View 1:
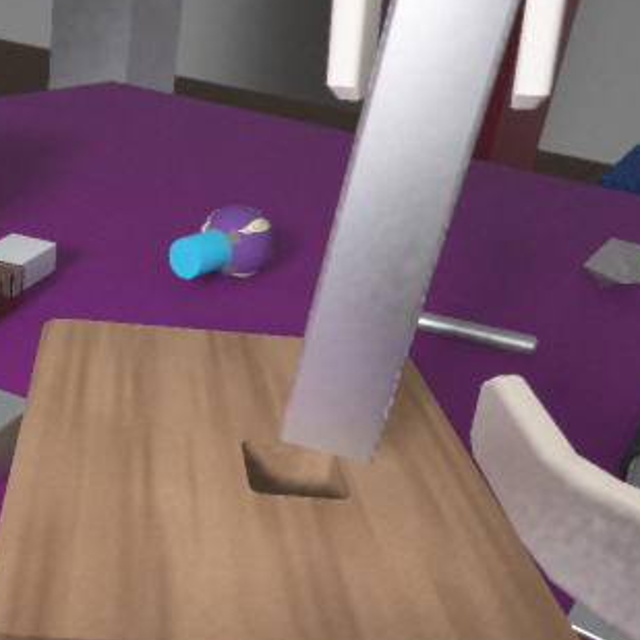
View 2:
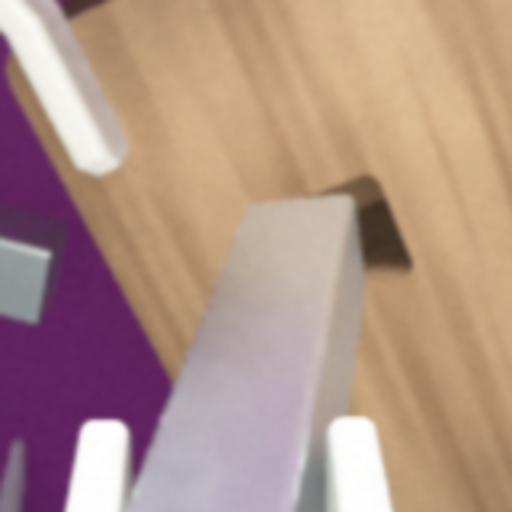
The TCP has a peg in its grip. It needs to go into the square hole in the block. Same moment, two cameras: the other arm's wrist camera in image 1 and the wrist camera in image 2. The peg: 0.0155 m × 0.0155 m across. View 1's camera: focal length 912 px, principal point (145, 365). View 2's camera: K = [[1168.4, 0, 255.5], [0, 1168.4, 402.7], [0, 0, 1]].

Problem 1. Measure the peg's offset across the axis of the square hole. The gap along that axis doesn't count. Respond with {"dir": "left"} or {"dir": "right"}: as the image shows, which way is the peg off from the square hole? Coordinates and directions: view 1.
{"dir": "right"}

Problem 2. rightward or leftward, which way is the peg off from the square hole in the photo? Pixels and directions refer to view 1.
rightward

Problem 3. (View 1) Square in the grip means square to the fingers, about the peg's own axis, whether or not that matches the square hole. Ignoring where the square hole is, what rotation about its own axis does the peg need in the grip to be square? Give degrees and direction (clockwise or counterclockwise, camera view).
10° clockwise

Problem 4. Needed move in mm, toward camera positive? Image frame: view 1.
-4.2 mm

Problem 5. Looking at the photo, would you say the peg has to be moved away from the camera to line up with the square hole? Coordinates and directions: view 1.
Yes

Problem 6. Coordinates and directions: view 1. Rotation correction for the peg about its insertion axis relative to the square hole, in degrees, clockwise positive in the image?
-15

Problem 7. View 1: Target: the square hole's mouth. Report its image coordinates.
(293, 468)

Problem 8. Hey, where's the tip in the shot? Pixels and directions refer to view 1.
(328, 429)

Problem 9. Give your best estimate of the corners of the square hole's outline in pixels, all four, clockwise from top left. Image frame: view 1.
(239, 438), (333, 445), (352, 500), (250, 493)

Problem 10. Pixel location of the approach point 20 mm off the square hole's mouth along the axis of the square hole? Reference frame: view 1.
(313, 367)

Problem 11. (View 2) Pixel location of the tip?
(305, 251)

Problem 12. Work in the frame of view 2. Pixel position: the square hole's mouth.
(341, 243)

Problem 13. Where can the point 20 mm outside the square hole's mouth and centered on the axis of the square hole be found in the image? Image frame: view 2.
(338, 301)

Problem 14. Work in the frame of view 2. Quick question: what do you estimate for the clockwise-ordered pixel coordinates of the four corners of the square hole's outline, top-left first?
(265, 213), (374, 170), (417, 272), (311, 311)

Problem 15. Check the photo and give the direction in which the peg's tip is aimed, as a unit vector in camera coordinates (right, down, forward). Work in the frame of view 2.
[0.14, -0.52, 0.84]

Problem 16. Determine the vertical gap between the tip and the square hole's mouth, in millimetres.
11.4 mm

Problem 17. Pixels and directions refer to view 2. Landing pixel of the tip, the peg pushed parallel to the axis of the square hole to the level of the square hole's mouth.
(309, 220)

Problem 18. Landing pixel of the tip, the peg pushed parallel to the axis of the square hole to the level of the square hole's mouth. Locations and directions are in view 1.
(316, 486)

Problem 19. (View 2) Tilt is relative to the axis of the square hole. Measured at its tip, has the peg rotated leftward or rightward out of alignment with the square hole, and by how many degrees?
Rightward, 3°
